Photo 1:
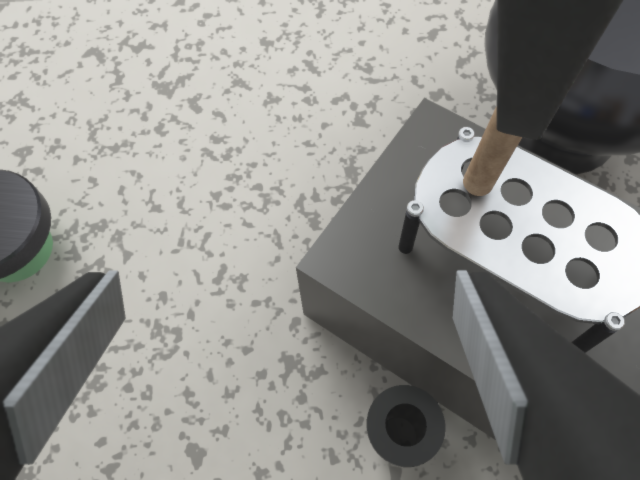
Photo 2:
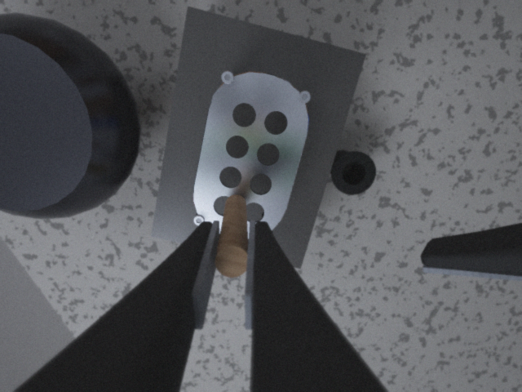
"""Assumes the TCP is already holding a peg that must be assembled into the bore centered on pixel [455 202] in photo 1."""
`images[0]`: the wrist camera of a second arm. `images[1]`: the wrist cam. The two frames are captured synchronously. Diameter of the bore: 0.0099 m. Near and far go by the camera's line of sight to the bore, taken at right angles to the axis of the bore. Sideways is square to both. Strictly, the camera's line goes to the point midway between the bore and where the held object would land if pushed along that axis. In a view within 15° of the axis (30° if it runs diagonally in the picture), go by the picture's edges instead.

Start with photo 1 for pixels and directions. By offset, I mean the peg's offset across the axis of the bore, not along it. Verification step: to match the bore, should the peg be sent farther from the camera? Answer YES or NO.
NO
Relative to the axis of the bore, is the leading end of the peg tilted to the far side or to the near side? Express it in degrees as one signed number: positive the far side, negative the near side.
2.7
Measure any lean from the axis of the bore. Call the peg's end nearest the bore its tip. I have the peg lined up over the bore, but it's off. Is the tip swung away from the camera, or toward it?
Away from the camera.
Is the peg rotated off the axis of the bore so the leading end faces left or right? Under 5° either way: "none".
none
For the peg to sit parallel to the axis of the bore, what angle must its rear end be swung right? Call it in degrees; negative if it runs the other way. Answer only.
-2.5
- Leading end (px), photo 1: [478, 182]
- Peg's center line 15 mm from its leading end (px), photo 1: [491, 157]
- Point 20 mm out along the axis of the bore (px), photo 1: [468, 167]
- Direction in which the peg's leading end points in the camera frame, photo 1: [-0.02, 0.39, 0.92]
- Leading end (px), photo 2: [235, 204]
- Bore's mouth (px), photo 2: [253, 212]
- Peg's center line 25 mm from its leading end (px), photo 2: [234, 222]
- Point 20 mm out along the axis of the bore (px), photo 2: [253, 228]
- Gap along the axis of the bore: 2.3 mm
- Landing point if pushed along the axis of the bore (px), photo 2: [236, 203]
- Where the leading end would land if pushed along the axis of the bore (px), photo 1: [476, 186]
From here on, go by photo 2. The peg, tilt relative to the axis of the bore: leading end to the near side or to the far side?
Far side
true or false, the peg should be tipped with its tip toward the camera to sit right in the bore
true
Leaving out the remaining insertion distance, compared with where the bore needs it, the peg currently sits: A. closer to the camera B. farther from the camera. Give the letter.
A
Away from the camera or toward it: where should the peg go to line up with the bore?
Away from it
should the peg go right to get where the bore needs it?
yes
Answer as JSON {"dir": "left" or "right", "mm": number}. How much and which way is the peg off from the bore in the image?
{"dir": "left", "mm": 8.5}
